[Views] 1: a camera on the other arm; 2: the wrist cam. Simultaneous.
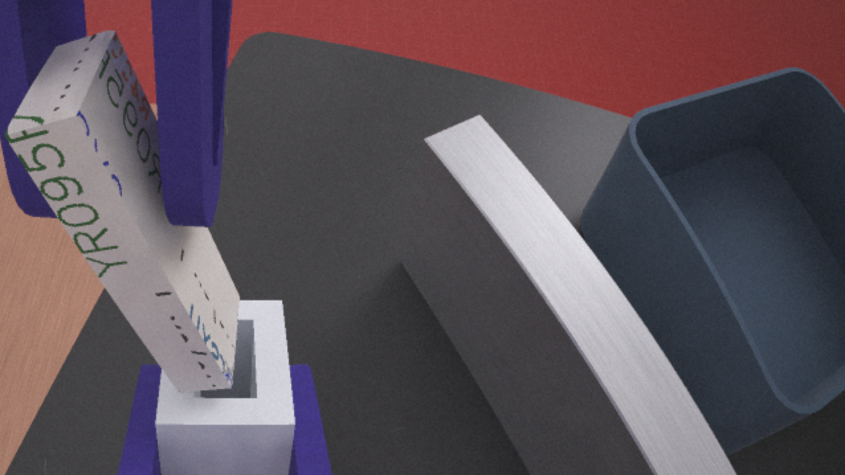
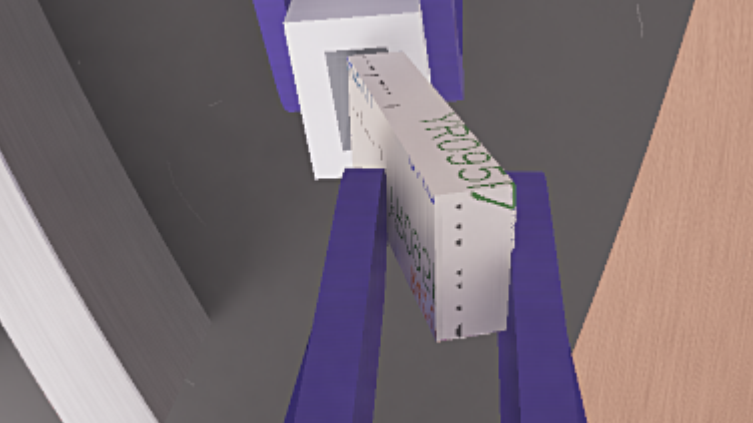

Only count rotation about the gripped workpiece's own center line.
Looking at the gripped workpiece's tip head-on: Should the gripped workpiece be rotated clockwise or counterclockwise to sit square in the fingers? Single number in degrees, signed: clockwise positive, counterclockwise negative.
-2
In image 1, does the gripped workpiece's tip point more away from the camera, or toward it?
Away
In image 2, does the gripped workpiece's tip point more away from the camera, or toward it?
Away
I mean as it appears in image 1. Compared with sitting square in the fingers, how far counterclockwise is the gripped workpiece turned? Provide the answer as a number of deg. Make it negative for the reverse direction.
2
